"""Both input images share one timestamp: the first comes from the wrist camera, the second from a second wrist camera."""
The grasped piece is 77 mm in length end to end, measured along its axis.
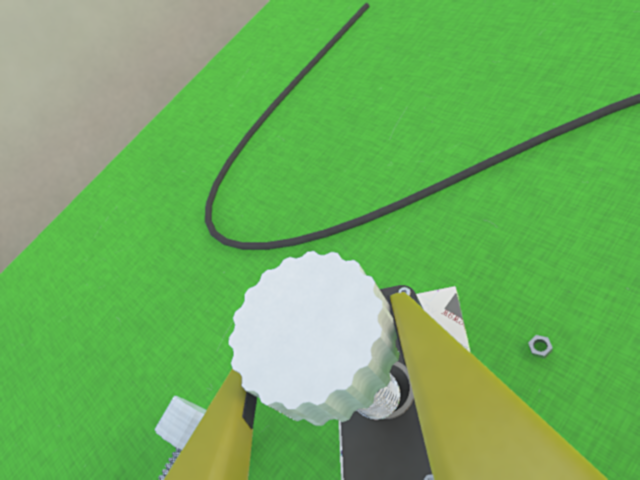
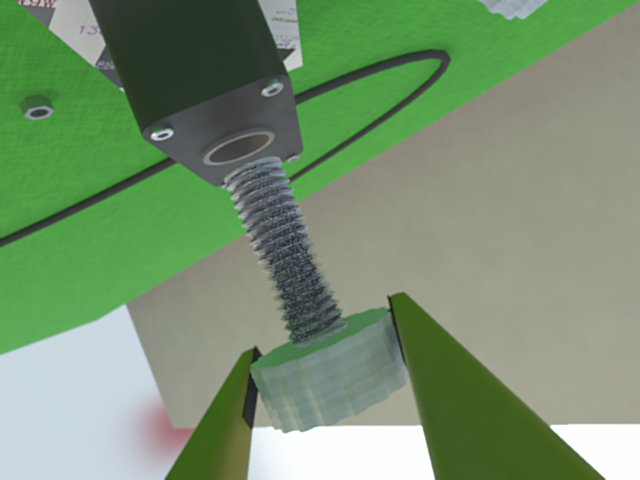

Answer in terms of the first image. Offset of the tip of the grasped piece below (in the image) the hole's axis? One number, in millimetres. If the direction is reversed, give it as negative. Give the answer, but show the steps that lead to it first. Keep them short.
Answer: Leading end at (377, 395), hole at (385, 387)
Gap along the axis ≈ 8.9 mm
Pushed straight in, it lands at (383, 401)
Its miss has a component of 12.8 px toward the bottom of the picture
Scale that way ≈ 2.36 px/mm
Offset = 12.8 / 2.36 = 5.4 mm
So: 5.4

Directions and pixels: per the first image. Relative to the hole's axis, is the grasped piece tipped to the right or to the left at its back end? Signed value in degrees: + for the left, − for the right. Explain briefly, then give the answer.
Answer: Leading end at (377, 395)
50 mm back along its center line: (334, 354)
If it were straight, that would be at (335, 354)
The difference has a component of 0.7 px to the left
At about 2.86 px/mm, that's 0.7 / 2.86 = 0.2 mm
Its back end leans asin(0.2 / 50) = 0° that way
So: 0
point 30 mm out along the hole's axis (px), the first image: (365, 365)
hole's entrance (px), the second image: (239, 149)
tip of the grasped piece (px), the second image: (251, 168)
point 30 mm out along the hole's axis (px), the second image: (273, 232)
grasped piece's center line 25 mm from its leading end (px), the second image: (281, 240)
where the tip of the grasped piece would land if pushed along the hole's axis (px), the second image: (241, 143)

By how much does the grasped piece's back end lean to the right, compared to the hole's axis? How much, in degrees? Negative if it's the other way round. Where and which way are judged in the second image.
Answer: 0
